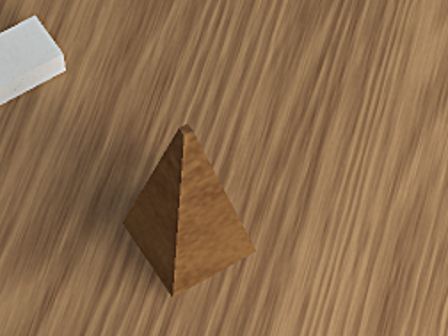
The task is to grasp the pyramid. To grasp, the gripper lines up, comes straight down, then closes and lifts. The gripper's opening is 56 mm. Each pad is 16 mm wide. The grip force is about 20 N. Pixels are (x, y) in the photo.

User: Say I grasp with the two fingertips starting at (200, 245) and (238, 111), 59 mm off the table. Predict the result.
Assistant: It slips out as the fingers close.
